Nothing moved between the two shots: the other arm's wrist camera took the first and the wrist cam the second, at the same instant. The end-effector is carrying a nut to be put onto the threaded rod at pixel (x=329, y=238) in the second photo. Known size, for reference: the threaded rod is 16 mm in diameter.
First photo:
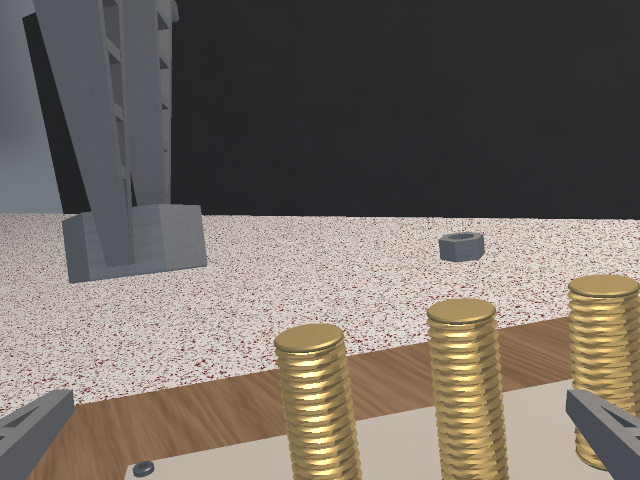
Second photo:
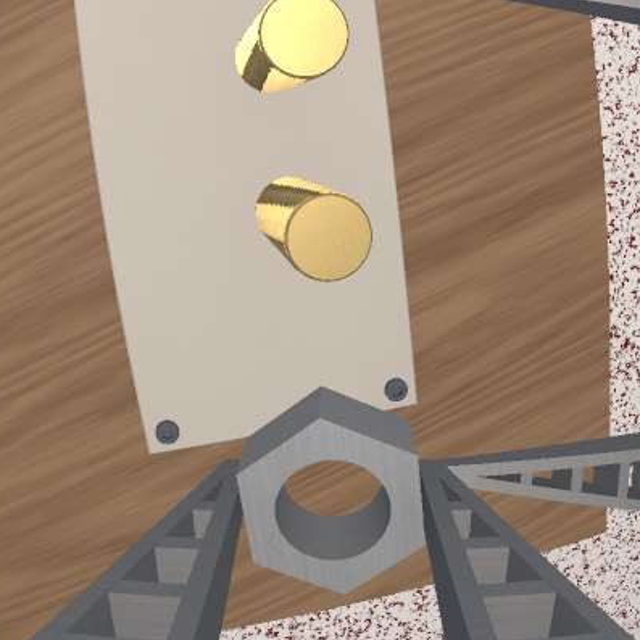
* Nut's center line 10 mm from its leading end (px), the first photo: (133, 229)
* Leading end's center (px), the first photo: (139, 275)

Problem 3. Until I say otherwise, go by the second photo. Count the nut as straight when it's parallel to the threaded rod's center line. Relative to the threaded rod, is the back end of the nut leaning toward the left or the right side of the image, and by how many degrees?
Toward the left side, 12 degrees

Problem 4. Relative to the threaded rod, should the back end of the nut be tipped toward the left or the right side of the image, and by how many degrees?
Toward the right side, 12 degrees
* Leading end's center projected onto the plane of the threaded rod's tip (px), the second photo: (312, 429)
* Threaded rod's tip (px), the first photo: (308, 334)

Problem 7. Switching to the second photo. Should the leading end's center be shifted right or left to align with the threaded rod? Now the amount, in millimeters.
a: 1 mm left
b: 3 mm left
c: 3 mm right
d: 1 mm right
c
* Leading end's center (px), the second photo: (332, 471)
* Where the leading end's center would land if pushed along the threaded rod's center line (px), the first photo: (153, 350)
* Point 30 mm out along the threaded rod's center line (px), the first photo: (289, 199)
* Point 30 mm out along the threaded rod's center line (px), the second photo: (377, 270)

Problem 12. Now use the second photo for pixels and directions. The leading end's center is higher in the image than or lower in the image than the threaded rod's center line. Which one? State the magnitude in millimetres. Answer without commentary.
Lower, 35 mm

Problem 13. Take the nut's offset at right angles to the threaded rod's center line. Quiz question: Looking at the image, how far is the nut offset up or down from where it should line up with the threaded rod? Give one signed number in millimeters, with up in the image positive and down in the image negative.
-35 mm

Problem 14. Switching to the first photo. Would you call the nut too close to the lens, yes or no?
No

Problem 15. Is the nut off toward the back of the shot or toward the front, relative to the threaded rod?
Toward the back
